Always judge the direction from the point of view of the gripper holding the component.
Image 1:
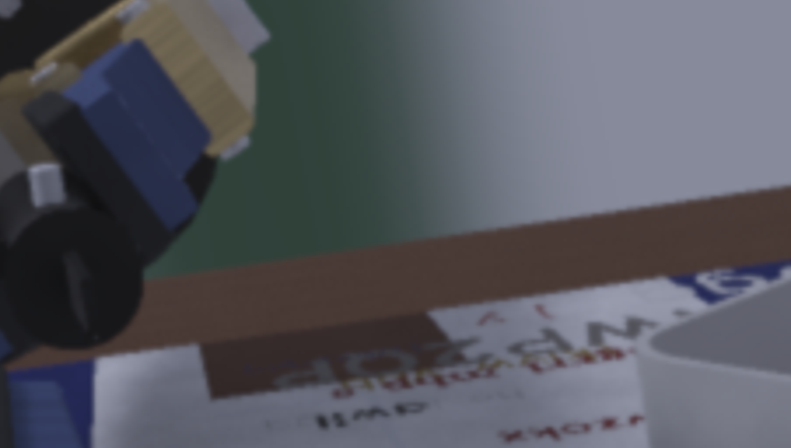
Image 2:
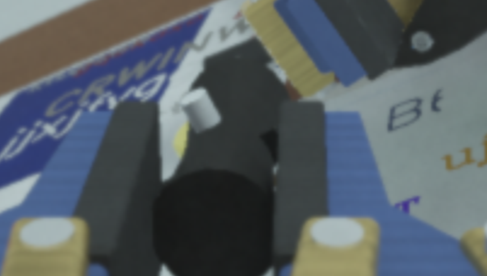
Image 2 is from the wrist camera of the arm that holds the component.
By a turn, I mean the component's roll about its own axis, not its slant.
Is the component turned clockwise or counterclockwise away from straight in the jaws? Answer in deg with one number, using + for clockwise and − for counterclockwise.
-27
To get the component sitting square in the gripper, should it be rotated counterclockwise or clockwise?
Clockwise
